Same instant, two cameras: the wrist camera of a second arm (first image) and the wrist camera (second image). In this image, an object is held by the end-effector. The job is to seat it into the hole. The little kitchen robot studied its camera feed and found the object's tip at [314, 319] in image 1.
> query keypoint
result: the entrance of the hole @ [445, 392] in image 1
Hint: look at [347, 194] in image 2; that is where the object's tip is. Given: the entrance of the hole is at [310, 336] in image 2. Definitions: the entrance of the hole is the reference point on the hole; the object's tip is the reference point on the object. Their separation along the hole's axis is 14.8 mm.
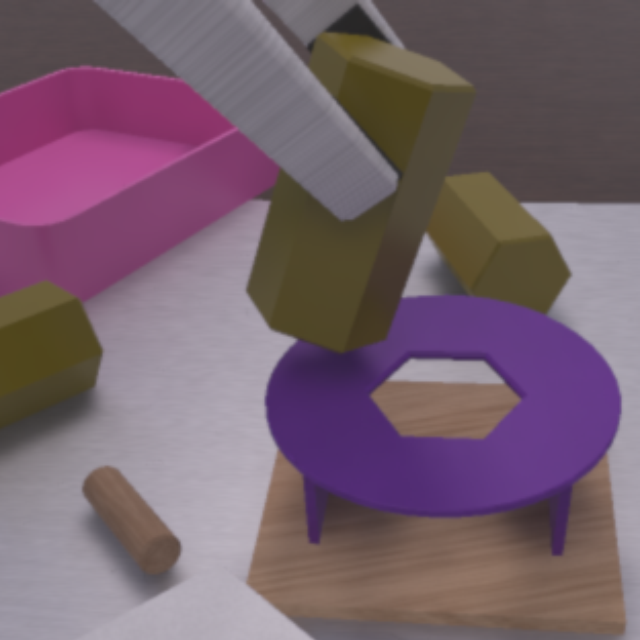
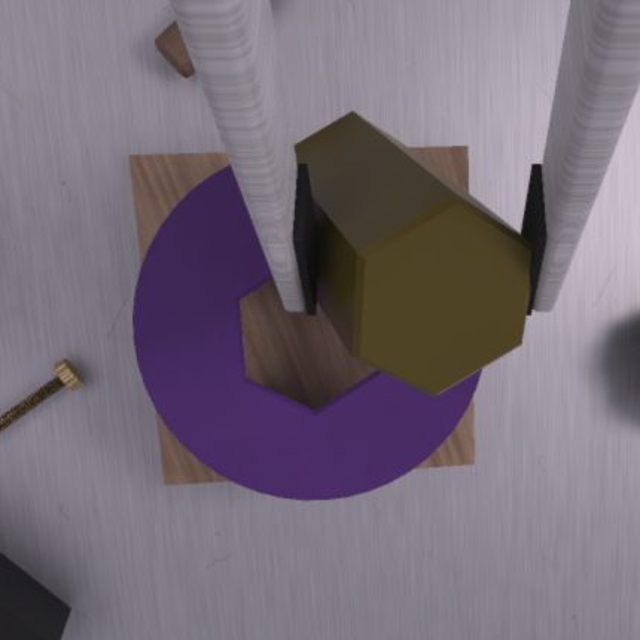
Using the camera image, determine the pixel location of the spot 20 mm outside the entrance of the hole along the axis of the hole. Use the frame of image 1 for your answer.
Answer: [446, 330]

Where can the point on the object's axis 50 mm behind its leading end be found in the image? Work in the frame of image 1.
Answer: [372, 141]

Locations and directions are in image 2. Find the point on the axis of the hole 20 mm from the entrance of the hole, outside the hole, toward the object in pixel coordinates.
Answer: [311, 345]

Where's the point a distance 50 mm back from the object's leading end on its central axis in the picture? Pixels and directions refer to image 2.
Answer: [412, 266]

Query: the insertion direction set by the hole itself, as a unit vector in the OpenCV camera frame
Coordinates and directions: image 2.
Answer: [-0.13, -0.23, 0.96]

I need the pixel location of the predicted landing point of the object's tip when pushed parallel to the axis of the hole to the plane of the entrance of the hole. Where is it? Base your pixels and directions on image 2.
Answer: [344, 197]

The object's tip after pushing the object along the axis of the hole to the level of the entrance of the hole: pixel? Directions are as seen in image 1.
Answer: [317, 363]

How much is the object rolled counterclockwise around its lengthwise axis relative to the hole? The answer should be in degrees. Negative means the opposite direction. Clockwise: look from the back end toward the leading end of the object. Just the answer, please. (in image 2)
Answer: -3

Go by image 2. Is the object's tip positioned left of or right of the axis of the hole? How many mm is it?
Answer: right, 10.1 mm

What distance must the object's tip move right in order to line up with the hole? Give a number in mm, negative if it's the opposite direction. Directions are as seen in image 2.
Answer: -10.1

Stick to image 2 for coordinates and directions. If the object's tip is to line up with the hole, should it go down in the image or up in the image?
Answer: down

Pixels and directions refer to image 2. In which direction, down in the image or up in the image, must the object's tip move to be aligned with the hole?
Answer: down

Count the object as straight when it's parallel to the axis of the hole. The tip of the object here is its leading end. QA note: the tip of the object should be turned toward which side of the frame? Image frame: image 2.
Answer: Right

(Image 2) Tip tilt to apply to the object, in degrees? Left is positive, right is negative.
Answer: -12°

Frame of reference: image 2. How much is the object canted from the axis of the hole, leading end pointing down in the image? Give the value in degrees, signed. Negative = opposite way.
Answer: -18

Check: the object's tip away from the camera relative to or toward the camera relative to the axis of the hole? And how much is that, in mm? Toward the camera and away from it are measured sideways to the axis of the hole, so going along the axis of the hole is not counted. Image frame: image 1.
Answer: away, 14.8 mm

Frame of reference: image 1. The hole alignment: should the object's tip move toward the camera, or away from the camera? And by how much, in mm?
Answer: toward, 14.8 mm

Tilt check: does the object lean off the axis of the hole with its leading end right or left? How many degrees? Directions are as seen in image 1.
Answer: left, 20°

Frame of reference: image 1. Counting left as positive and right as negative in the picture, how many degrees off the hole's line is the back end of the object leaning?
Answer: -20°
